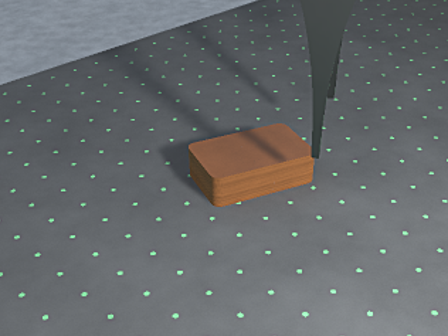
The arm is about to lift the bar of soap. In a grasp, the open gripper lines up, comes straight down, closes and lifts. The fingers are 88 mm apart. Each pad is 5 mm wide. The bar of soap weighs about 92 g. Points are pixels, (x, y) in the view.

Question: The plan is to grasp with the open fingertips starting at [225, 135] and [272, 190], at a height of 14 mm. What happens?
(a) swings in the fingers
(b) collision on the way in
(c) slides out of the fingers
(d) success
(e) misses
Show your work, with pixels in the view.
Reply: Way in: clear.
The fingers overlap it by 11 mm from their tips.
Width at the pads: 54 mm
Once gripped, the pads press on it head-on.
Weight: about 92 g
Center of mass: [250, 162], 3 mm horizontally from the middle of where it's gripped
The pads can hold that.
Answer: d
